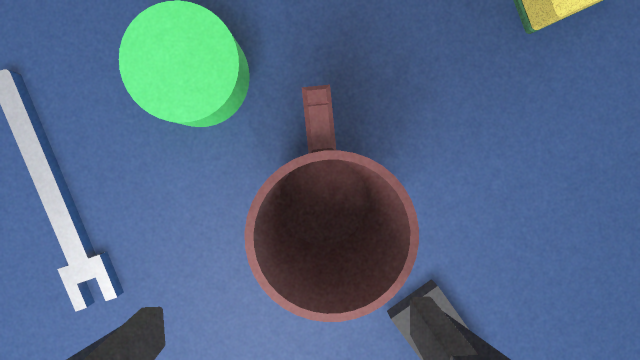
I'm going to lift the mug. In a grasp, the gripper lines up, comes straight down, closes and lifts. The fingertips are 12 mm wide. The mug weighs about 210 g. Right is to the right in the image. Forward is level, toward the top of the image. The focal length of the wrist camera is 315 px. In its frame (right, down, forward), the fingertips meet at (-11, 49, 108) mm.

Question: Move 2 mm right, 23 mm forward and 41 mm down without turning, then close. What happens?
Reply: A finger hits the mug on the way in.

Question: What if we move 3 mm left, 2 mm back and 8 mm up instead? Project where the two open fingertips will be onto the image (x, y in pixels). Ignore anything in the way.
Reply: (143, 345) and (406, 334)

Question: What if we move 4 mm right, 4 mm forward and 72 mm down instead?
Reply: (230, 250) and (378, 245)

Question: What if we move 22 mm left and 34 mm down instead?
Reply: (149, 286) and (337, 279)

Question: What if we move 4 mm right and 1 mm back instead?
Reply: (175, 328) and (419, 318)
